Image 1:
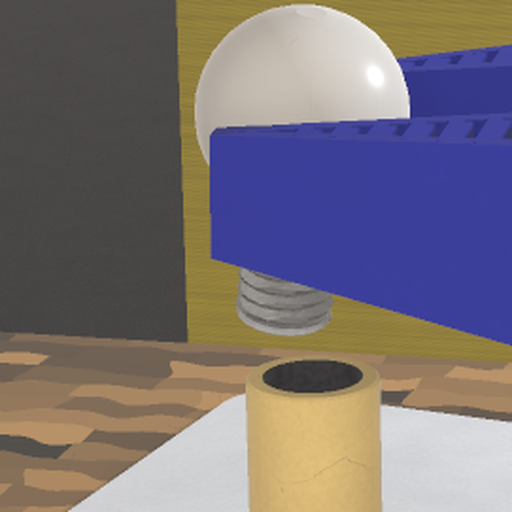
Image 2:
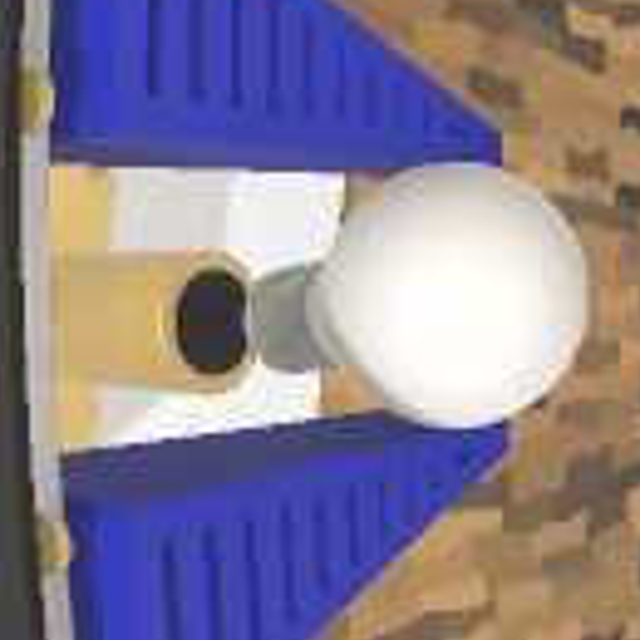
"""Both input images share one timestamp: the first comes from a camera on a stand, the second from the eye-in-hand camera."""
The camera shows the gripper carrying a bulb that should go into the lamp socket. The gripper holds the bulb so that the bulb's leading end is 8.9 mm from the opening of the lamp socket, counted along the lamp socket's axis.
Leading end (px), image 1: (283, 315)
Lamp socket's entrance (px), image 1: (312, 376)
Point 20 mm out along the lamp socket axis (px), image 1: (309, 242)
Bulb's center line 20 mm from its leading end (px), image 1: (295, 188)
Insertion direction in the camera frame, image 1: [0.01, 0.97, 0.26]
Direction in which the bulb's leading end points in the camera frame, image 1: [-0.10, 0.92, 0.39]
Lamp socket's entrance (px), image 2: (214, 322)
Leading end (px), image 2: (283, 322)
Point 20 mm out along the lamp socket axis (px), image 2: (325, 325)
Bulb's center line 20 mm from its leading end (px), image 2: (385, 305)
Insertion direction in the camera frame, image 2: [-0.85, 0.01, 0.53]
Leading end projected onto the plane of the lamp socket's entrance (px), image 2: (236, 320)
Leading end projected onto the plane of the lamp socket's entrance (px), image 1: (284, 374)
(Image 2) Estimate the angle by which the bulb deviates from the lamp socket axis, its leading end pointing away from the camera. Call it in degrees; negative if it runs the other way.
8
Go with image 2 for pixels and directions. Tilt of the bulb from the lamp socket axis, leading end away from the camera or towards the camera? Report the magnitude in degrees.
8° away
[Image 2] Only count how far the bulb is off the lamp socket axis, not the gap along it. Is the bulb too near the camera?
No
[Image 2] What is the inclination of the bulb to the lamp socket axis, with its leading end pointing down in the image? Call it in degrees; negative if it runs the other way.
6
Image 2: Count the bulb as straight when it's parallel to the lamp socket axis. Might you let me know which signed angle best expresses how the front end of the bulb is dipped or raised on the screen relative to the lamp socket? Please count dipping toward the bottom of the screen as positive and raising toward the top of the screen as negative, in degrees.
+6°
